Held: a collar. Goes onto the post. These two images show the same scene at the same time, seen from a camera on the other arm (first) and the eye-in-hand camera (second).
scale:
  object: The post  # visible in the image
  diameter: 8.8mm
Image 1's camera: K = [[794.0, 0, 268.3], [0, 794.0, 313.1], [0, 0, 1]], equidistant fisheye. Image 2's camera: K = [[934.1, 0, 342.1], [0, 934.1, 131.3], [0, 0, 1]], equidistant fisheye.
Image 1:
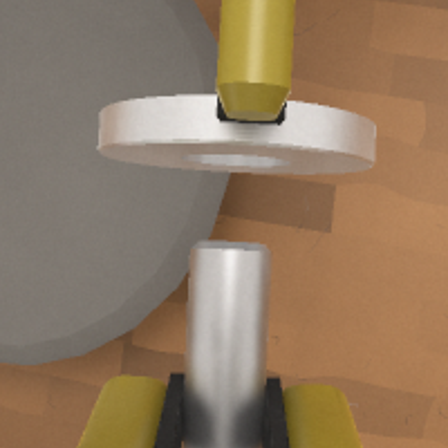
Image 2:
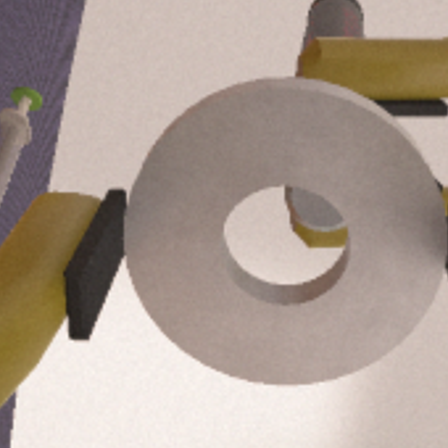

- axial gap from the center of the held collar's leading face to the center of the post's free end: 9 mm
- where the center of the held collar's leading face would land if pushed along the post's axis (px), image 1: [231, 244]

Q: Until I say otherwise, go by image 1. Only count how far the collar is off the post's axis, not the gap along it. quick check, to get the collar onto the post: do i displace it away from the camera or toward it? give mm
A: toward the camera, 4 mm

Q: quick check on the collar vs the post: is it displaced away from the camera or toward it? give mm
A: away from the camera, 4 mm
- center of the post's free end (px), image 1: [231, 243]

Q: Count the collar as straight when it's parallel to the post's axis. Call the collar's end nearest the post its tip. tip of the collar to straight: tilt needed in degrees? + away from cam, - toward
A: -3°

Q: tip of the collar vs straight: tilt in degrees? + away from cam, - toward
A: +3°
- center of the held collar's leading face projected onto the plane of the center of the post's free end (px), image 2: [291, 195]
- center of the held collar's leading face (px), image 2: [286, 228]
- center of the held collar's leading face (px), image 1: [235, 160]
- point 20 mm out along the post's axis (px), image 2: [319, 277]
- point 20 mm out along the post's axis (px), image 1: [241, 61]
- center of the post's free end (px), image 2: [324, 196]
